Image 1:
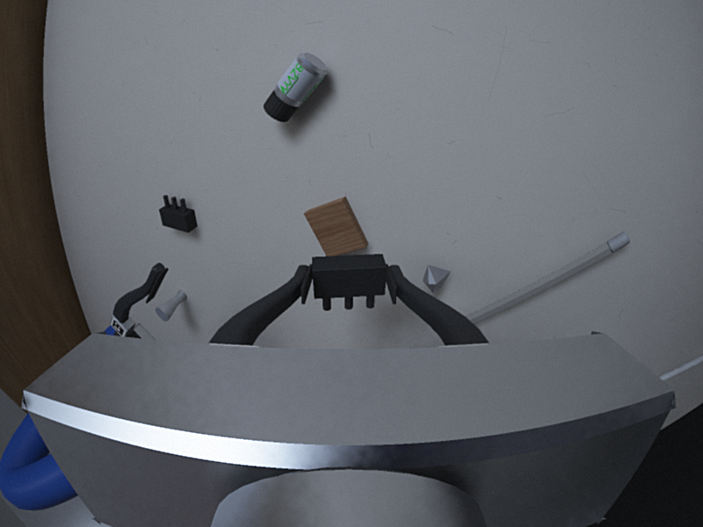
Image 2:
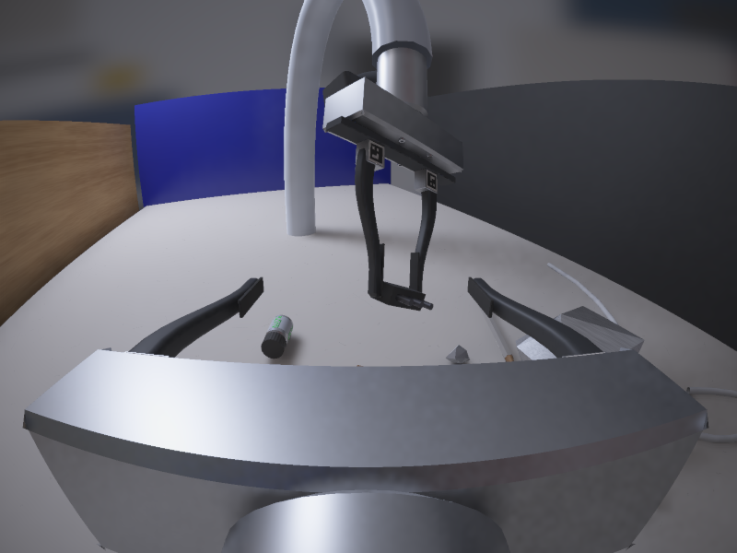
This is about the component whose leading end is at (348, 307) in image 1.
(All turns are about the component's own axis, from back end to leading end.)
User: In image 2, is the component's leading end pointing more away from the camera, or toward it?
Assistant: Toward
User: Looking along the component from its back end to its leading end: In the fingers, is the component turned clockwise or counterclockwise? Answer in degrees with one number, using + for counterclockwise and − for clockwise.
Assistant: 5
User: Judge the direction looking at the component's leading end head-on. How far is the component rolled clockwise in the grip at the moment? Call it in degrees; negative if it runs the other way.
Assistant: 5
